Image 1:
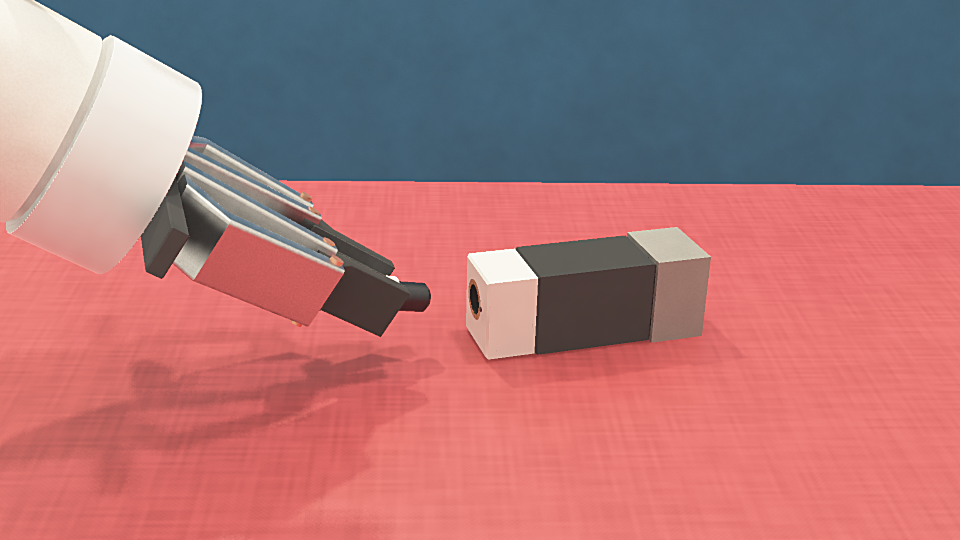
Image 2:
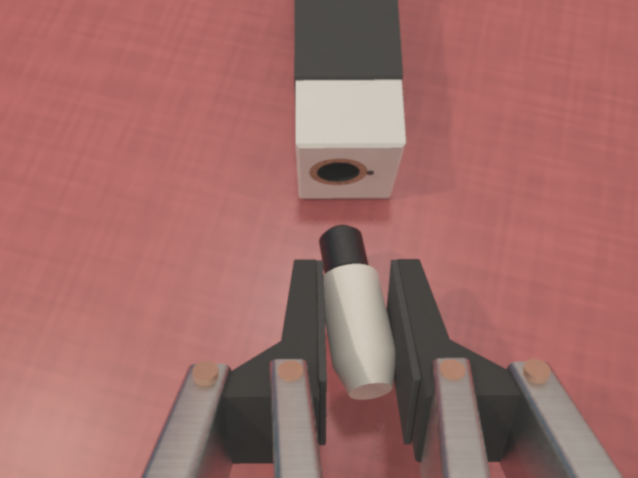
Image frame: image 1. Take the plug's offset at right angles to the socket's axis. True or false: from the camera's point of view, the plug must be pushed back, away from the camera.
True
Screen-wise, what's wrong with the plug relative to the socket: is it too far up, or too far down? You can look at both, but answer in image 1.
It's too far up on the screen.
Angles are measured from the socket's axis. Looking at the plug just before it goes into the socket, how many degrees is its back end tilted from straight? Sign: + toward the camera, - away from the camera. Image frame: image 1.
+13°
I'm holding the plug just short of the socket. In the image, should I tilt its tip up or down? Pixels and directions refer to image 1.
Up
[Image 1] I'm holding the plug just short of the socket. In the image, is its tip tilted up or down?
Down
